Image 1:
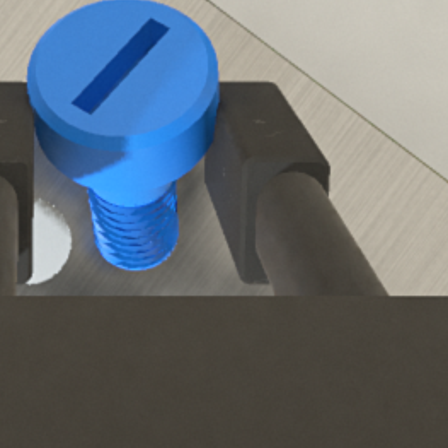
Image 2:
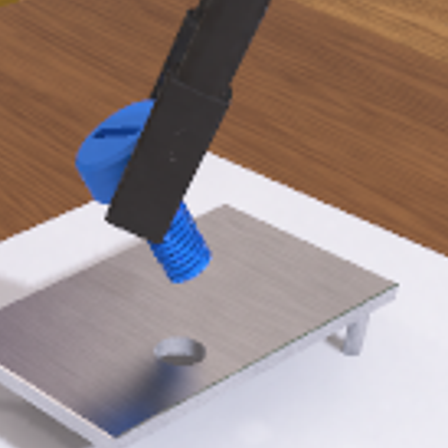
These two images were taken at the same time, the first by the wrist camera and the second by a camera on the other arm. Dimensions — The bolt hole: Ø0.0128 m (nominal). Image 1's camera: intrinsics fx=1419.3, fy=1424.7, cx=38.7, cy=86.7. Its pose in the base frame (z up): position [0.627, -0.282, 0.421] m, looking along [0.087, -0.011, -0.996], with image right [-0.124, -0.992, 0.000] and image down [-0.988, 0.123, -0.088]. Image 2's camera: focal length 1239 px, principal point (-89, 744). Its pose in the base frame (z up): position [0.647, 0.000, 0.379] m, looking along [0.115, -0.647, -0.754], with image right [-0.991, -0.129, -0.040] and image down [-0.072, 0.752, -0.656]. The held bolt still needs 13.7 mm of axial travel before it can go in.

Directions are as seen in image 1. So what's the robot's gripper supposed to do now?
Swing the held bolt's rear end 6° to the right and 32° toward the bottom of the picture, pivoting on its tip. Move the held bolt 15.2 mm to the left and 1.1 mm toward the bottom of the picture. Then guide it straight in.
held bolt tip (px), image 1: (136, 234)
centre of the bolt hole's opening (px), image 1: (28, 240)
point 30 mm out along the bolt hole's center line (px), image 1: (26, 245)
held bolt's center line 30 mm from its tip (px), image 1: (125, 108)
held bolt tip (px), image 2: (190, 267)
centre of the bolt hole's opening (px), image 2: (180, 351)
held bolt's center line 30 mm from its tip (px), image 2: (134, 164)
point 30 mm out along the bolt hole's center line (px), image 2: (196, 233)
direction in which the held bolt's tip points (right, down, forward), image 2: [0.57, 0.57, 0.60]
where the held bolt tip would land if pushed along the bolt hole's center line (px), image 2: (183, 318)
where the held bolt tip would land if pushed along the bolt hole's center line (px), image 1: (130, 233)
